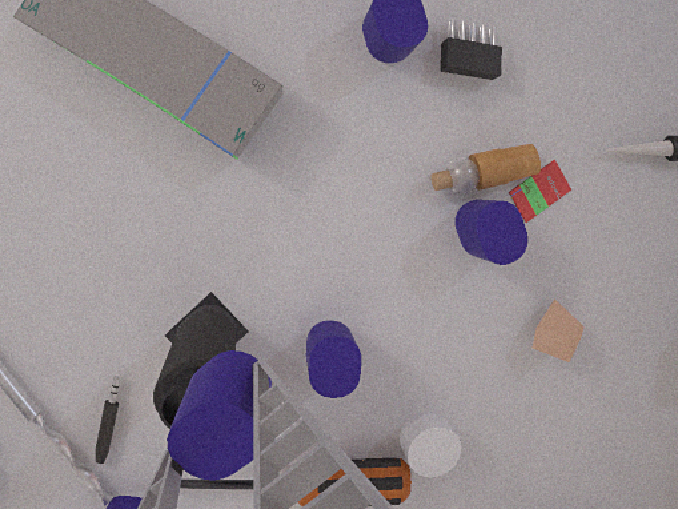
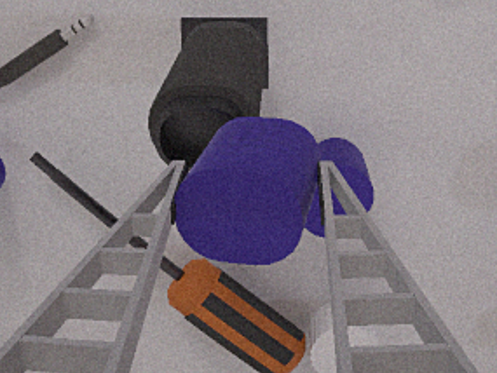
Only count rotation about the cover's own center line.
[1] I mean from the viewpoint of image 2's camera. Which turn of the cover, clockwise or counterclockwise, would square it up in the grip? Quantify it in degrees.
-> 0°

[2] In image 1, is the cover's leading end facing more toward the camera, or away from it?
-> Away
